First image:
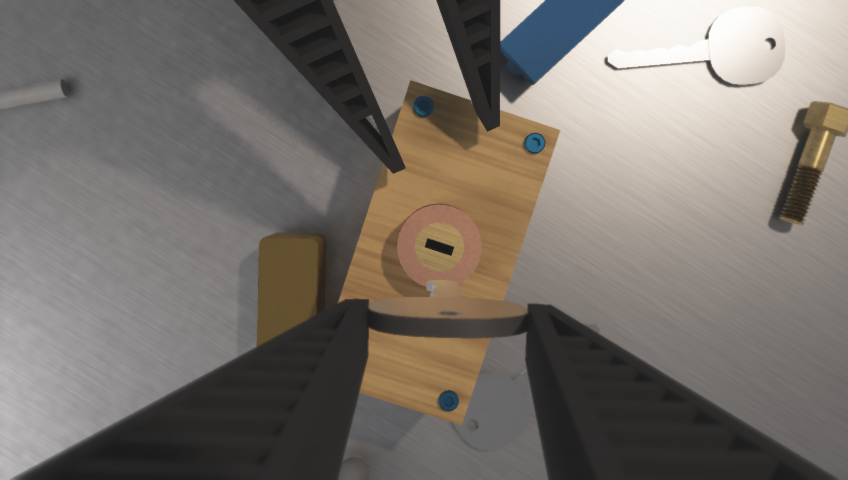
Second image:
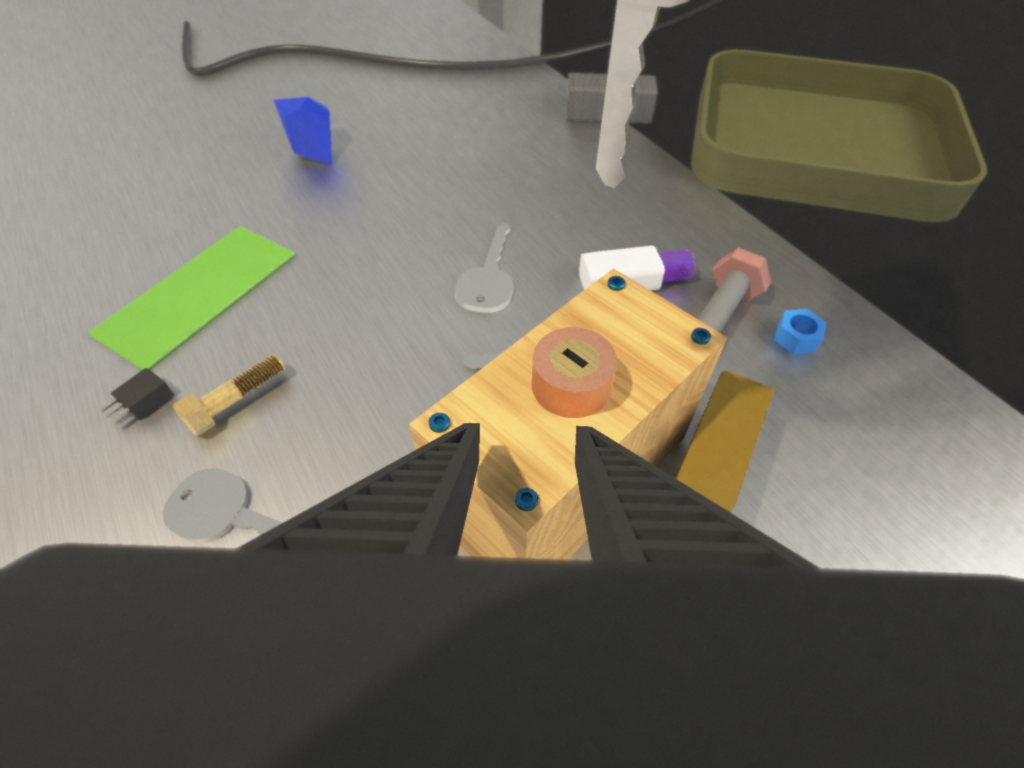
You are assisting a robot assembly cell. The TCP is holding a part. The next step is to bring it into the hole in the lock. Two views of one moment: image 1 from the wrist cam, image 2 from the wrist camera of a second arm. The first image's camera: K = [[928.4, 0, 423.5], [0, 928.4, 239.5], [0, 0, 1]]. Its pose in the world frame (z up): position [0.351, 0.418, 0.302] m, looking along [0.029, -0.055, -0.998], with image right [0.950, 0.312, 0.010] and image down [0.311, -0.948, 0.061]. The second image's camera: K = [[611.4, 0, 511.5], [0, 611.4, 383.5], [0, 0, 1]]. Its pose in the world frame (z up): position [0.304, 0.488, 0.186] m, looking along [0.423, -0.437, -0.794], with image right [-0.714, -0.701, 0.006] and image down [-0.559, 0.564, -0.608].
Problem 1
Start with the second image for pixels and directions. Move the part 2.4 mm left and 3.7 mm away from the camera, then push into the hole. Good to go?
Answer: Not yet. That move goes the wrong way. Turn the part 17 degrees clockwise, as seen from its rear end. Move the part 2.4 mm left and 3.7 mm toward the camera. Then slide it straight in.
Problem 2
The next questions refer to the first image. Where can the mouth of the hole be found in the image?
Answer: (439, 247)
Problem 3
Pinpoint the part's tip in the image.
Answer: (439, 284)
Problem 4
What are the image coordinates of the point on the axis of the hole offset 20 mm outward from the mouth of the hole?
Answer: (441, 252)
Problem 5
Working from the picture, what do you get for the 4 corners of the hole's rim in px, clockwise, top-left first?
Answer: (427, 238), (454, 246), (451, 256), (424, 247)
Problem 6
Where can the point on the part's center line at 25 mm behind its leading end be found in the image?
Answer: (443, 299)
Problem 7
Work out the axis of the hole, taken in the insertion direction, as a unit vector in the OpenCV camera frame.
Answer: [-0.01, -0.06, 1.00]
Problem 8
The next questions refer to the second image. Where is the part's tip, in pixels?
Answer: (611, 184)
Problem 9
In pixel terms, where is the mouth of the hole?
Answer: (575, 358)
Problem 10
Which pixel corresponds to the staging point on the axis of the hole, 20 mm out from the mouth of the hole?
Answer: (582, 302)
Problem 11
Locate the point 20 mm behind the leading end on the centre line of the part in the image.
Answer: (627, 81)
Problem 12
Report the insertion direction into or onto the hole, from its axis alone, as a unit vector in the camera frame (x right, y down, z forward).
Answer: [-0.01, 0.61, 0.79]
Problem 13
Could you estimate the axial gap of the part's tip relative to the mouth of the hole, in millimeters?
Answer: 49.2 mm
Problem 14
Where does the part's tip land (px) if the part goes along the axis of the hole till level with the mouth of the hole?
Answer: (585, 348)
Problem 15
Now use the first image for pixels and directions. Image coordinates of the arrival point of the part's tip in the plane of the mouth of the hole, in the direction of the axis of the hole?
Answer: (434, 263)
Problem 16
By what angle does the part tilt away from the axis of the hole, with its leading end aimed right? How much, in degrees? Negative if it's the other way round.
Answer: 0
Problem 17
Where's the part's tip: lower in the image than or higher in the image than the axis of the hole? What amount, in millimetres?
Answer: Lower, 4.2 mm
